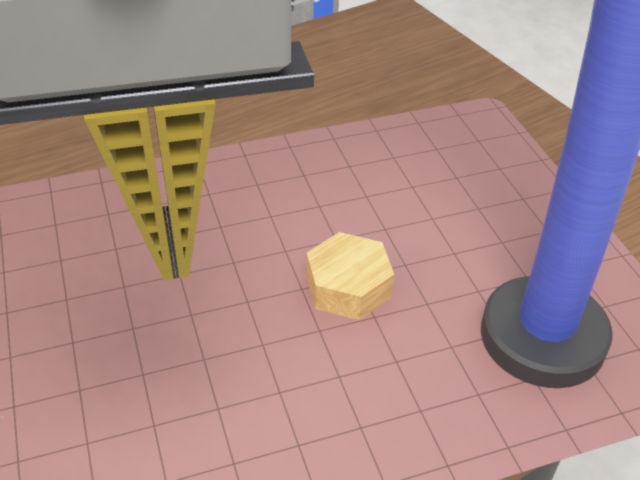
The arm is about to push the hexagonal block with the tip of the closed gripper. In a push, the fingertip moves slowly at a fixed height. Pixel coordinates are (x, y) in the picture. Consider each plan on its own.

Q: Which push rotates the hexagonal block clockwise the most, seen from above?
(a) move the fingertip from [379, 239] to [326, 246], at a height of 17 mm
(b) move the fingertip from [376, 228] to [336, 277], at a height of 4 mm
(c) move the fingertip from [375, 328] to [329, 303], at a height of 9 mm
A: (c)
